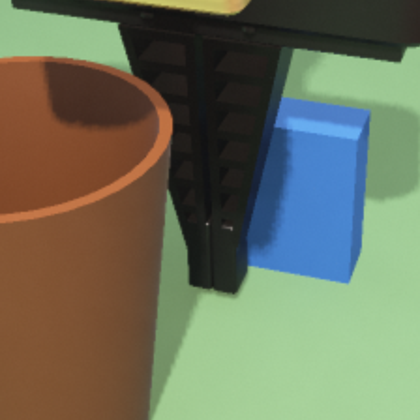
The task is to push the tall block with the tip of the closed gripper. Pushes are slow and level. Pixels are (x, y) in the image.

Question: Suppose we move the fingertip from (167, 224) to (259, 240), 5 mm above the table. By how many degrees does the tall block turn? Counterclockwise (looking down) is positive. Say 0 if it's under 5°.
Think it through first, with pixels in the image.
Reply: In the image, it goes mostly right.
The center of mass is at (295, 188). Projected to the push's height, it's at (294, 246).
The push's line passes through the center of mass.
Pushing right, through the center of mass, slides it with almost no turn.
Answer: 0
